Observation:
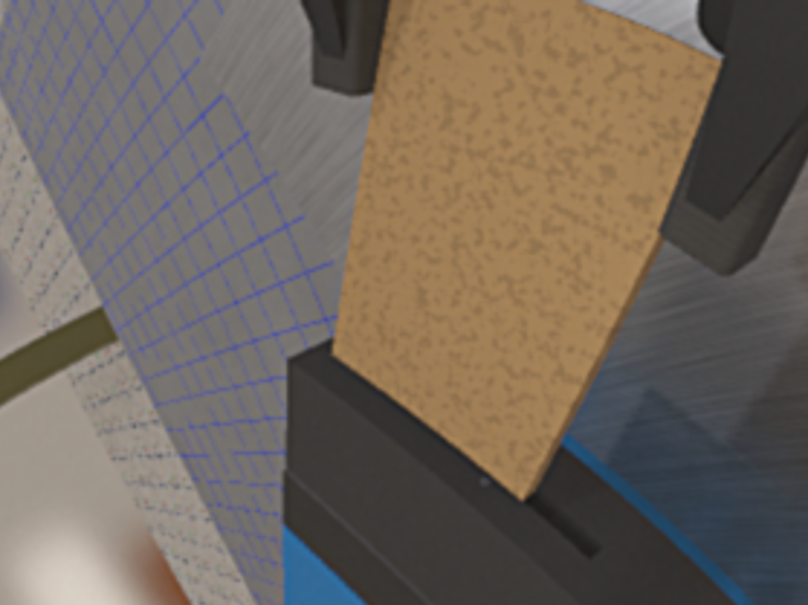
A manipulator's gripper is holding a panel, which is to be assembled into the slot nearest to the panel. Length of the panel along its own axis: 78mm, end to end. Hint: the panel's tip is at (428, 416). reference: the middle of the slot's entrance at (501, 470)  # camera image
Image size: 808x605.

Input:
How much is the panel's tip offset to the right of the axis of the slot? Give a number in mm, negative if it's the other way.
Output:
-16.3
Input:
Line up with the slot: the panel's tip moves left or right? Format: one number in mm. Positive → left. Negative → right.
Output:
-16.3
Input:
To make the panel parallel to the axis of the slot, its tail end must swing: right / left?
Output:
Left
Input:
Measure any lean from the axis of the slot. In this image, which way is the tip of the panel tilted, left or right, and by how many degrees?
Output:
Left, 2 degrees
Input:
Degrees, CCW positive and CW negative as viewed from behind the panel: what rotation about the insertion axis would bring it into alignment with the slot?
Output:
-2°
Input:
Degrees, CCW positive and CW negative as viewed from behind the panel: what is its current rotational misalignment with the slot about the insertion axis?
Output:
2°
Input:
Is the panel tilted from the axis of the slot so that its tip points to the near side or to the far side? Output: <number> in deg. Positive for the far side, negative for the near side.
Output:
-2
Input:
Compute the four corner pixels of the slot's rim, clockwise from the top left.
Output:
(404, 404), (421, 395), (603, 547), (589, 560)
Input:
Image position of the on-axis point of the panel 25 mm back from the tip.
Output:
(461, 307)
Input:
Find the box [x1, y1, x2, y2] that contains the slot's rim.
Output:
[404, 395, 603, 560]
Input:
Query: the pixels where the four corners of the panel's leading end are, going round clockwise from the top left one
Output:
(332, 354), (345, 348), (533, 491), (521, 501)
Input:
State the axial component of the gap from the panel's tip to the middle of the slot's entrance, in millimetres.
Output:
8.2
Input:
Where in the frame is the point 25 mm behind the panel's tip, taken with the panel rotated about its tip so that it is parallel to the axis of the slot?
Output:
(455, 307)
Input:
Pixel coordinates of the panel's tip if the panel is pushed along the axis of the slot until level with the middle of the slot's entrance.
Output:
(420, 446)
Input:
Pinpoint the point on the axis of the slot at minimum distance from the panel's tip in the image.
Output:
(513, 441)
